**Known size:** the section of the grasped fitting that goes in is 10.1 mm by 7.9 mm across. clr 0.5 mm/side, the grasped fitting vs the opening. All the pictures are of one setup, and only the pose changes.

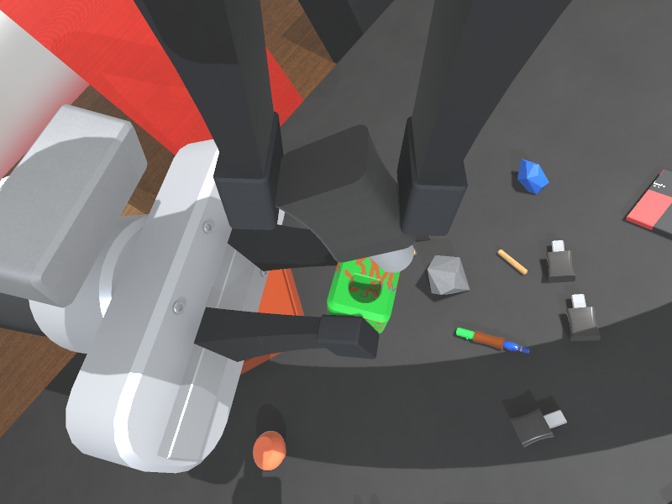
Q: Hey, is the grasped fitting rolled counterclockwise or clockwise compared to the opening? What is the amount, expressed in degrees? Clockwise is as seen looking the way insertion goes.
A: counterclockwise, 13°

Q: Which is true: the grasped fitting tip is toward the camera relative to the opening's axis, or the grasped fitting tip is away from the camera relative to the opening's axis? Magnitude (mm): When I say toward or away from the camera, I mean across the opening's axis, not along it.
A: toward, 0.9 mm

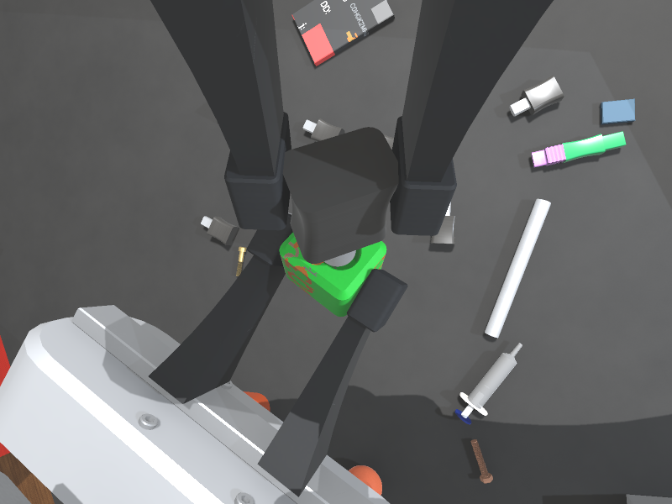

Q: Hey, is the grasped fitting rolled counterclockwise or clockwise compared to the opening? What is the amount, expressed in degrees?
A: clockwise, 30°

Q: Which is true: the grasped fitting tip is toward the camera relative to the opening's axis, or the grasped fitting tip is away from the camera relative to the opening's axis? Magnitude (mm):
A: toward, 1.2 mm

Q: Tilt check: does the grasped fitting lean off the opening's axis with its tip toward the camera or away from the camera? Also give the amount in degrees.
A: 0°
